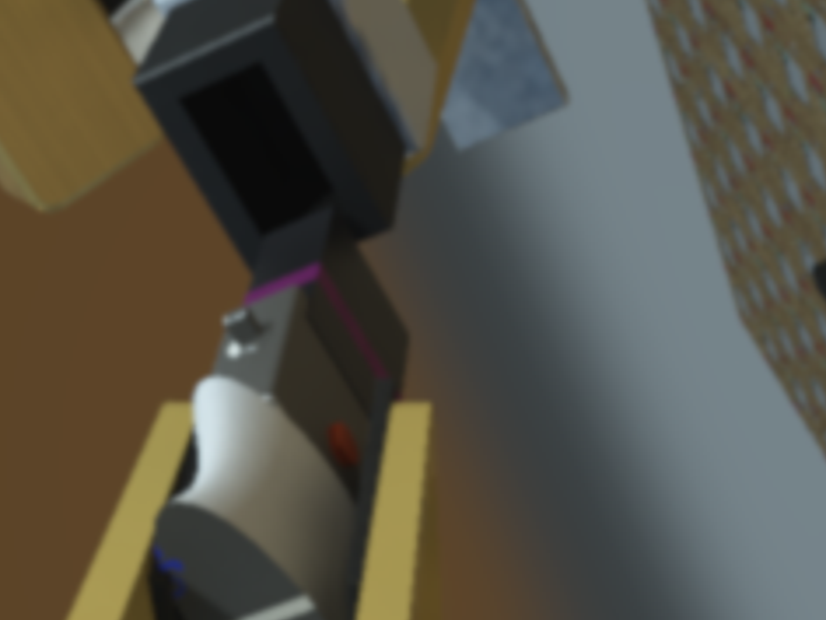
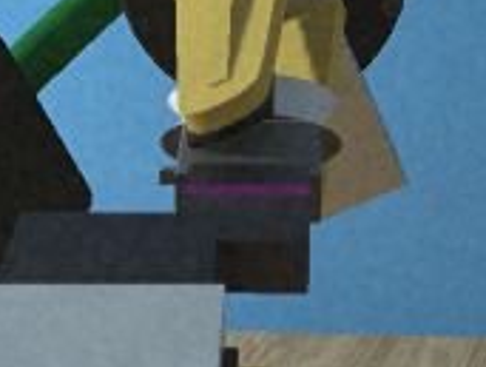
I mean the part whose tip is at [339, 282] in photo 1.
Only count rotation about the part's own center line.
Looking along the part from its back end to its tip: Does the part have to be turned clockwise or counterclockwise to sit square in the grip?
clockwise
